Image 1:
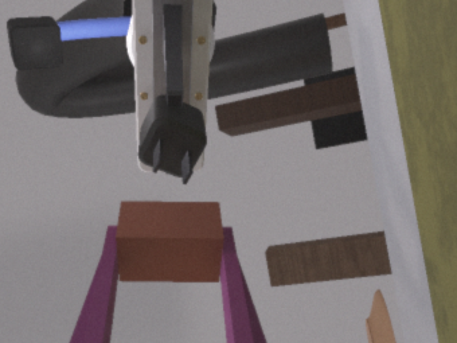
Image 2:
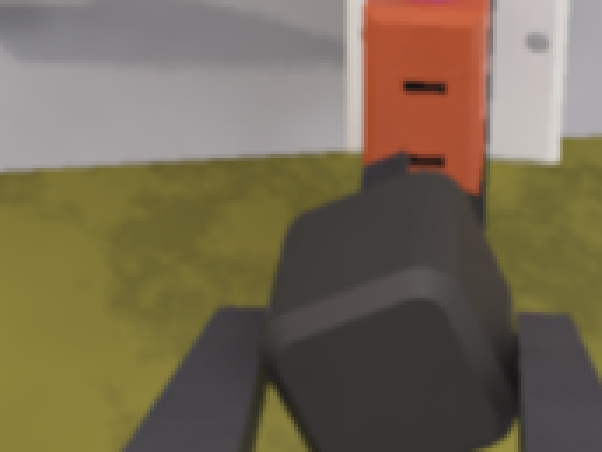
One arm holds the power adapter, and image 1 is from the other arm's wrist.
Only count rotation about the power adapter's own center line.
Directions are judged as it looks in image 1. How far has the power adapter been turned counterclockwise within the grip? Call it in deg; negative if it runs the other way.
-24
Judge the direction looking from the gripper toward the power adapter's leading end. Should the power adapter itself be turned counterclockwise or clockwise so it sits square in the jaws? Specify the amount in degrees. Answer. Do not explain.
24 degrees clockwise
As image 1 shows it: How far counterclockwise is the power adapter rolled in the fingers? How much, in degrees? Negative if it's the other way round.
-24
